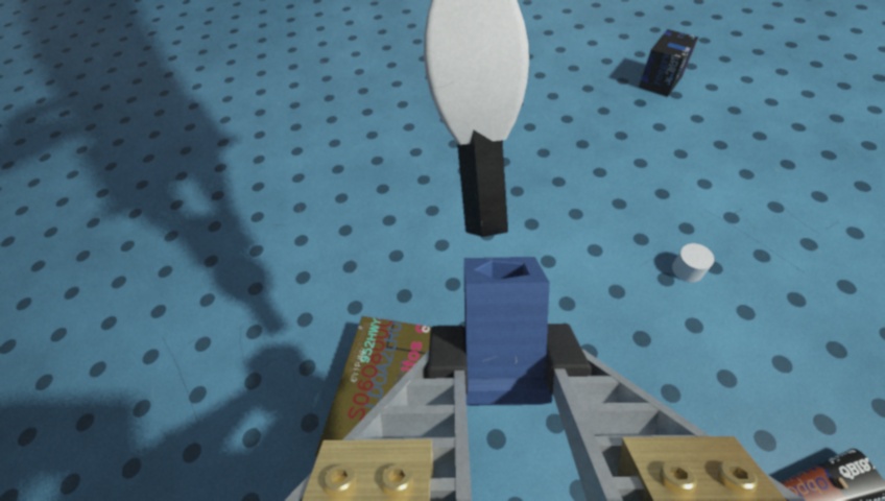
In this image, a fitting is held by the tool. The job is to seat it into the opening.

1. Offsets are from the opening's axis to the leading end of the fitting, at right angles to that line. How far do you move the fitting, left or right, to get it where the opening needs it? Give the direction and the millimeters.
3.4 mm right
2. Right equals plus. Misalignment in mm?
-3.4 mm
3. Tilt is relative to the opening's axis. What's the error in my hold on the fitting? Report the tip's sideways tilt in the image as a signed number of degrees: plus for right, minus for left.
5°
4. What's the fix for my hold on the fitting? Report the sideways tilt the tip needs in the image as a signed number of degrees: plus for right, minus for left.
-5°
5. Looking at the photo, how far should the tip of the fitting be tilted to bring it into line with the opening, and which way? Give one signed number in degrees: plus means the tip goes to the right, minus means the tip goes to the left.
-5°
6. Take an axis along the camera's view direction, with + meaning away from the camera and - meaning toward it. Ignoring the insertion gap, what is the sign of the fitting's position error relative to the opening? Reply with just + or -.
+
